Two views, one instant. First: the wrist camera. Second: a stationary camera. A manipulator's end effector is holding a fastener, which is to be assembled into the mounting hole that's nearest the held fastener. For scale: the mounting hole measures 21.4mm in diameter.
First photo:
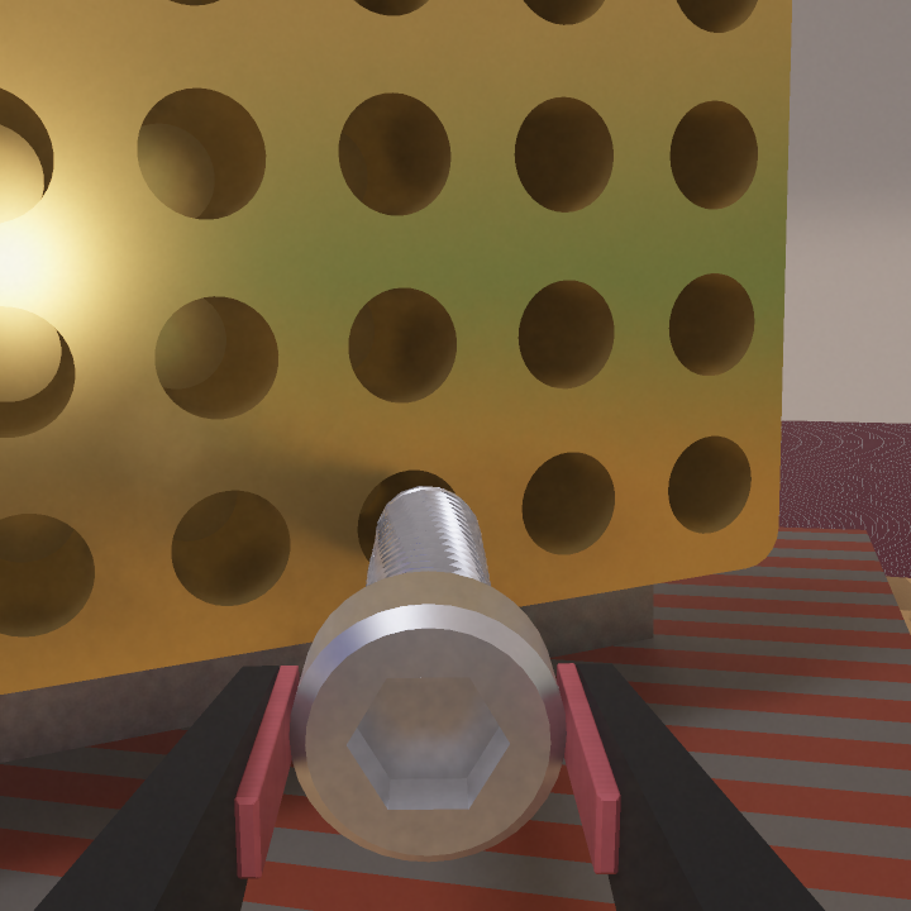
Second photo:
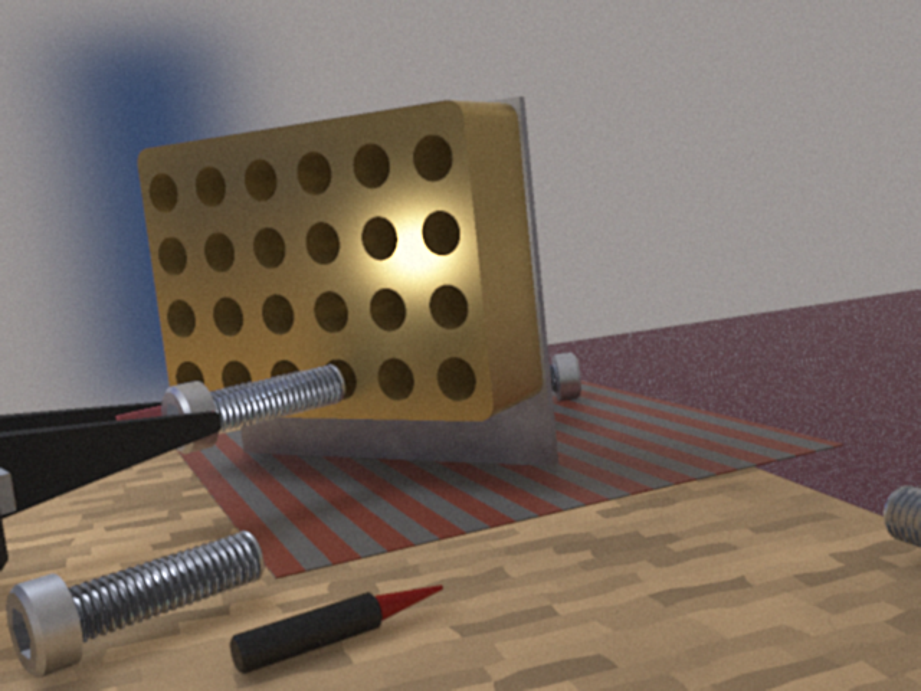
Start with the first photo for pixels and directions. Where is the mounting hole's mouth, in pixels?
[411, 524]

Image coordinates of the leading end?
[427, 535]

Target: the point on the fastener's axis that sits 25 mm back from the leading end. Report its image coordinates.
[428, 576]

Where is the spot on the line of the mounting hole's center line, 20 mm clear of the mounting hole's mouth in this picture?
[450, 550]

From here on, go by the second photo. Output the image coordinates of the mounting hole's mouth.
[339, 379]

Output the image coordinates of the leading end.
[334, 383]

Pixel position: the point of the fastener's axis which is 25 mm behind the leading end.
[291, 394]

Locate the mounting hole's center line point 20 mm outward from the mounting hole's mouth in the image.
[314, 387]

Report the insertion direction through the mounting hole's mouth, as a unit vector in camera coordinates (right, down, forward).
[0.50, -0.17, 0.85]

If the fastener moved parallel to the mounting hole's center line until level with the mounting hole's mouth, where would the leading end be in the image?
[341, 381]

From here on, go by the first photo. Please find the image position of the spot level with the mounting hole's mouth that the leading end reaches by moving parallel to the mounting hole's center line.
[417, 528]

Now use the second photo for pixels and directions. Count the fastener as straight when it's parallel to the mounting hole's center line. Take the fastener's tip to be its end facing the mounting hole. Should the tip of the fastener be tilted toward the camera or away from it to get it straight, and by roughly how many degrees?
Away from the camera, 20°

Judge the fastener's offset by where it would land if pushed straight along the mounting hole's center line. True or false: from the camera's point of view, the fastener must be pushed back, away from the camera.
True

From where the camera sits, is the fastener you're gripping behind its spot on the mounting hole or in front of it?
In front

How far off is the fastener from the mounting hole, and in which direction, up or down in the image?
1 mm down

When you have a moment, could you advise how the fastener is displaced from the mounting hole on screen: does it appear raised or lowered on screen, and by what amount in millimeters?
Lowered, 1 mm

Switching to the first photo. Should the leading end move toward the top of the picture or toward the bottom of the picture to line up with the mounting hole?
up

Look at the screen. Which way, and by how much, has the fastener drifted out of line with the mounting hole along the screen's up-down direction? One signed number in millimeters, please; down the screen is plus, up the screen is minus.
+1 mm
